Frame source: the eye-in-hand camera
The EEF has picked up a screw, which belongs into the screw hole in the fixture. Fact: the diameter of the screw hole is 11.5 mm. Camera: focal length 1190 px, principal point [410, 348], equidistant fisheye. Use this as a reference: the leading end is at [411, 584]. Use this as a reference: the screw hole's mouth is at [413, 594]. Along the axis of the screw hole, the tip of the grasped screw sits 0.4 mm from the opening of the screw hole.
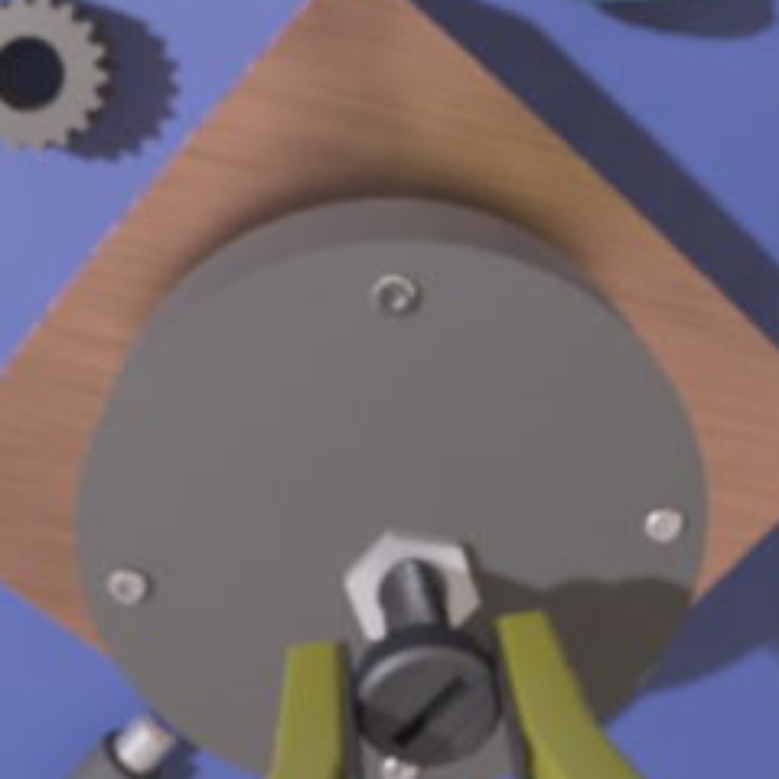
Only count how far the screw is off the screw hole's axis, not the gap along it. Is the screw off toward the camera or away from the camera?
toward the camera
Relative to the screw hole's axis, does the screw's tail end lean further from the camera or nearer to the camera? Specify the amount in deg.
3° nearer
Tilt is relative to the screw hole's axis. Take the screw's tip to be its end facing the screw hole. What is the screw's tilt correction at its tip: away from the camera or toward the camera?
The tip needs 3° toward the camera.
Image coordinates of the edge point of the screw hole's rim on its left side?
[376, 599]
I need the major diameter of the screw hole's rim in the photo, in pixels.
74
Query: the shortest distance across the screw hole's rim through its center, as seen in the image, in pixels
62
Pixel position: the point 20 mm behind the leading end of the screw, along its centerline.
[421, 652]
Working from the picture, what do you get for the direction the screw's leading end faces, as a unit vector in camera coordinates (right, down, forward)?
[-0.06, -0.29, 0.95]
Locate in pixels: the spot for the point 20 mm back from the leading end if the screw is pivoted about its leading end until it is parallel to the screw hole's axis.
[422, 657]
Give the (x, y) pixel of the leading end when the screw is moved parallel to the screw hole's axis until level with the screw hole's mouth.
[411, 583]
